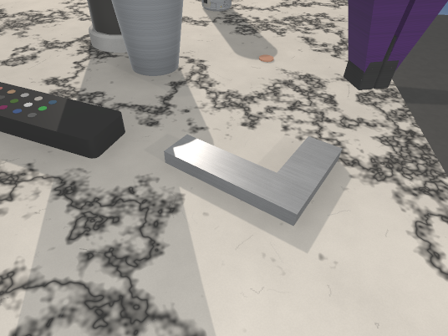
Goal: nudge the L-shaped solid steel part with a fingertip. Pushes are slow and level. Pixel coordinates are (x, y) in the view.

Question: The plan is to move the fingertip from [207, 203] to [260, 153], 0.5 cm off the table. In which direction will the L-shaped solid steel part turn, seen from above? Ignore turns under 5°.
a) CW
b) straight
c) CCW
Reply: a
